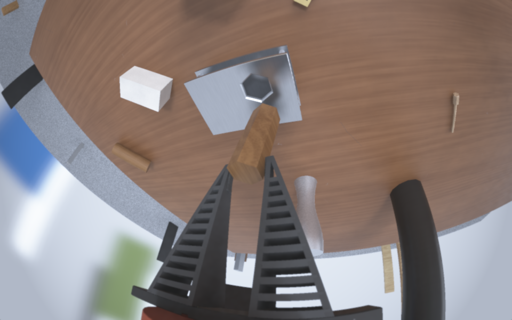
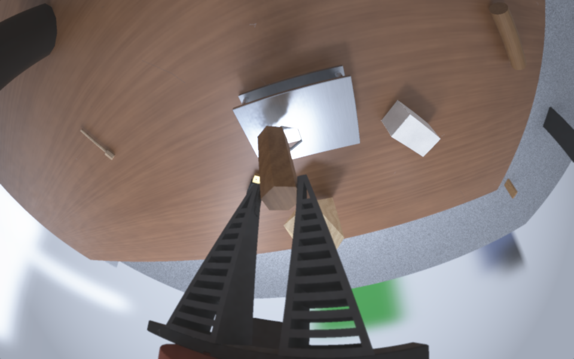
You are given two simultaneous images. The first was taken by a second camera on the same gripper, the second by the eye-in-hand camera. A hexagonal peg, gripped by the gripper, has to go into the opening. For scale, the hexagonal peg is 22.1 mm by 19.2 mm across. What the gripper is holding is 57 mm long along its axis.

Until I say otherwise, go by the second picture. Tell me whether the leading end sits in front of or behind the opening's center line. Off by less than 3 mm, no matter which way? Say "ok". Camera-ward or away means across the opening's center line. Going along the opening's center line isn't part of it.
In front

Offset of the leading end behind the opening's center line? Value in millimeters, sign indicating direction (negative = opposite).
-13

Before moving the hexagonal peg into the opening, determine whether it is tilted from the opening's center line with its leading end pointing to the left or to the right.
Left

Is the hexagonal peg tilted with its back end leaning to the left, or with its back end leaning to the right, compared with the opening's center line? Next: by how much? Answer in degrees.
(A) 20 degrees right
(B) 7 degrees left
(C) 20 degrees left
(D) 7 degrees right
D

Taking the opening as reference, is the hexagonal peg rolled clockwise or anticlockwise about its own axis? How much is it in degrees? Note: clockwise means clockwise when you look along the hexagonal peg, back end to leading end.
Anticlockwise, 2 degrees

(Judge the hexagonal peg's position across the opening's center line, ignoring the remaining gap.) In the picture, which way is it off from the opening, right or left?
left

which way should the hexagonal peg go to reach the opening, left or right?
right

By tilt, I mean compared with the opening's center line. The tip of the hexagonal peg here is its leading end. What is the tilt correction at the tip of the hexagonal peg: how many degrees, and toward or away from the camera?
2° toward the camera

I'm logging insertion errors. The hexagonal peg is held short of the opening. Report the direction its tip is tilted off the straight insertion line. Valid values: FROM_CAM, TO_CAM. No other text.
FROM_CAM
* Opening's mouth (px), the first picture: (256, 88)
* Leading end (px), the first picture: (266, 115)
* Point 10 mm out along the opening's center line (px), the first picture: (254, 94)
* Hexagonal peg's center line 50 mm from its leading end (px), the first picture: (248, 164)
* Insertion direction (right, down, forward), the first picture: [0.13, -0.75, 0.65]
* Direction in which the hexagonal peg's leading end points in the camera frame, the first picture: [0.26, -0.75, 0.61]
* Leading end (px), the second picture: (272, 137)
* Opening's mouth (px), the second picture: (286, 138)
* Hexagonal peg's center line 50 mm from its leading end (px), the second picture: (280, 188)
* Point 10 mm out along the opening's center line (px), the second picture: (286, 146)
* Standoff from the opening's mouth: 17 mm
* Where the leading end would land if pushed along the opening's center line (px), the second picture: (273, 124)
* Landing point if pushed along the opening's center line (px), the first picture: (268, 103)

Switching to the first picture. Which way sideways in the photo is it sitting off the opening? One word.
right

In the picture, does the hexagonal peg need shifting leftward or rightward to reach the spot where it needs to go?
It needs shifting leftward.

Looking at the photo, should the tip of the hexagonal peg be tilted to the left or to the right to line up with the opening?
To the left.
